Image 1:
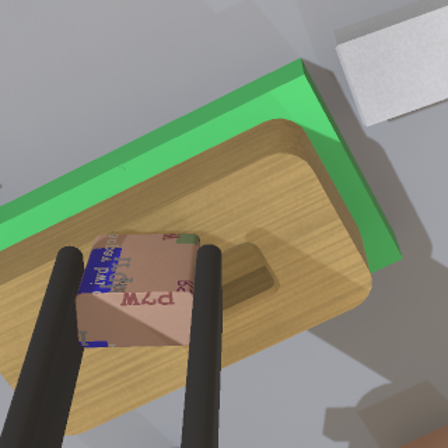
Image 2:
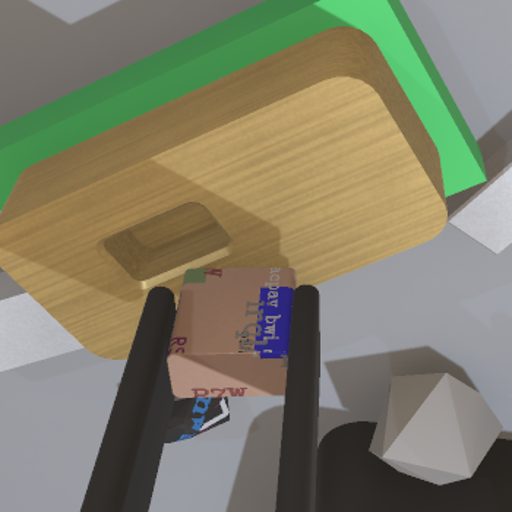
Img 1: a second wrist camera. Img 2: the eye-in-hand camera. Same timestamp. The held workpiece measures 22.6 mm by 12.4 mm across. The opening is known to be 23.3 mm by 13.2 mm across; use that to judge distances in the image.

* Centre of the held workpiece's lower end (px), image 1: (148, 258)
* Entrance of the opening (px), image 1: (218, 288)
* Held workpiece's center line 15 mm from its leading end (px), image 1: (140, 298)
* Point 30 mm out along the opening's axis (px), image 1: (214, 377)
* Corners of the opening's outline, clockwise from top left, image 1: (158, 287), (250, 244), (277, 288), (187, 330)
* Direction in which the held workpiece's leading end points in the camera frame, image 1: [-0.07, -0.34, 0.94]
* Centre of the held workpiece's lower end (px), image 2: (242, 289)
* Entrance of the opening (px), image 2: (165, 247)
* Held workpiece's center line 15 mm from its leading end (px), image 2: (234, 345)
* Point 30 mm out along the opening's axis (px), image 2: (135, 364)
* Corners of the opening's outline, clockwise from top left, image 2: (97, 246), (196, 203), (232, 248), (136, 287)
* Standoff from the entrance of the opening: 0.25 cm
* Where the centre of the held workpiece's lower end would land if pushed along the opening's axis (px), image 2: (243, 280)
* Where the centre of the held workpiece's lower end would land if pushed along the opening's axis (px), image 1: (149, 252)

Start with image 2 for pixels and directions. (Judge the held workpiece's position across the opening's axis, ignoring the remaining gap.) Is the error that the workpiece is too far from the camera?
Yes

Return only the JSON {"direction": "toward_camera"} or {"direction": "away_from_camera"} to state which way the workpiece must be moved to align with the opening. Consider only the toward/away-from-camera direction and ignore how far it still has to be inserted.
{"direction": "toward_camera"}

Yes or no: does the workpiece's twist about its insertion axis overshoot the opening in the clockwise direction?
Yes
